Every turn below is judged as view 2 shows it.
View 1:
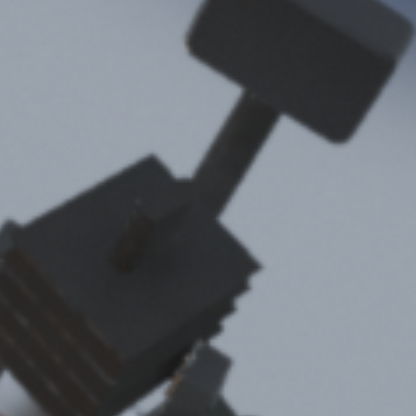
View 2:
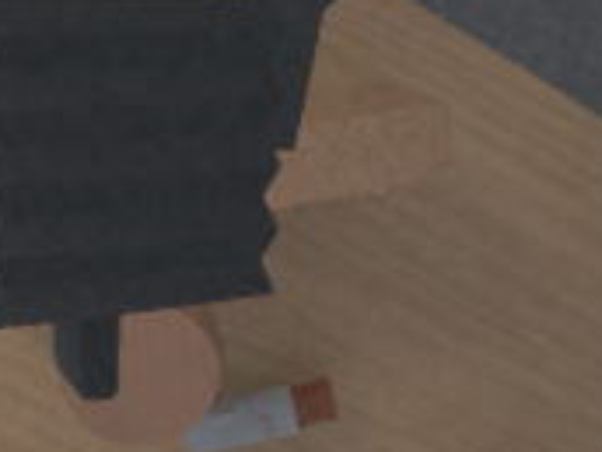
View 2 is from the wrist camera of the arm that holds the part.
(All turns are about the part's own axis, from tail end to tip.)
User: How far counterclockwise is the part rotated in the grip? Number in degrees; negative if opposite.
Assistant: +18
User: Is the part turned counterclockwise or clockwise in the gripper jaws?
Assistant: Counterclockwise
